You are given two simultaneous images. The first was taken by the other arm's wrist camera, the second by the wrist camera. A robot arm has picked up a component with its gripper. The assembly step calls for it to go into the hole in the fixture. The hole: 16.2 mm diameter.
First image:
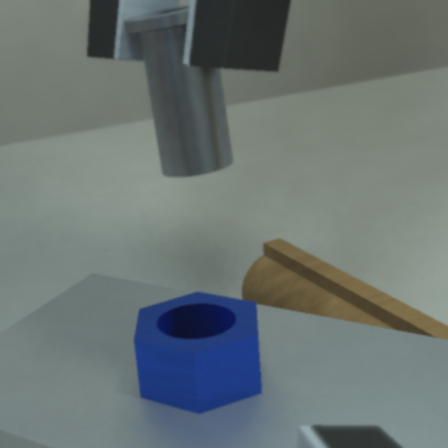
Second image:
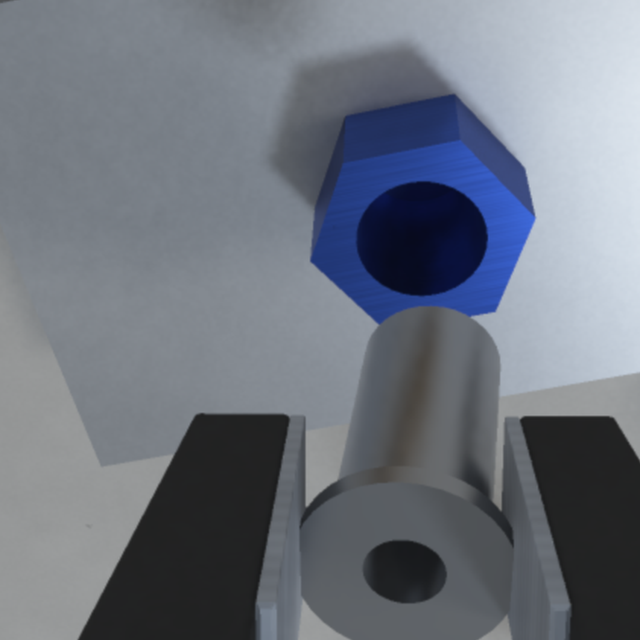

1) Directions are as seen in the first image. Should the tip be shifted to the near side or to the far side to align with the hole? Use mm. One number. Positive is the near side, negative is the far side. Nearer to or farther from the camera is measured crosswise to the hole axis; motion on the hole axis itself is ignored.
+2.6
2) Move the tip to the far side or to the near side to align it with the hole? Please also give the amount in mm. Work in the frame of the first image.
near side, 2.6 mm
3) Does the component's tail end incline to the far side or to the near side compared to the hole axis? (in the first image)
far side
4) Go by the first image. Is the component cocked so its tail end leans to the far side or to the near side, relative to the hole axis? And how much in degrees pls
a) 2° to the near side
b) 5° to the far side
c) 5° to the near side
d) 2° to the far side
b
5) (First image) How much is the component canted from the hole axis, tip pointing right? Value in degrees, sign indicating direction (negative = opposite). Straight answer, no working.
+4
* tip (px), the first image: (197, 167)
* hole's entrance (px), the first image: (196, 320)
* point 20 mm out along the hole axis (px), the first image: (188, 230)
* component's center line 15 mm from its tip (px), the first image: (185, 90)
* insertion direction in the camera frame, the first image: [0.15, 0.90, 0.42]
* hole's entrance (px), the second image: (421, 240)
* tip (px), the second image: (432, 364)
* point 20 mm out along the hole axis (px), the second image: (427, 330)
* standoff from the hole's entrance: 31.8 mm
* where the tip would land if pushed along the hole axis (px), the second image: (423, 212)
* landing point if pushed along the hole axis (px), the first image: (209, 314)
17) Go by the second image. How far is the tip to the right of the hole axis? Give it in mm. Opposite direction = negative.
+0.3
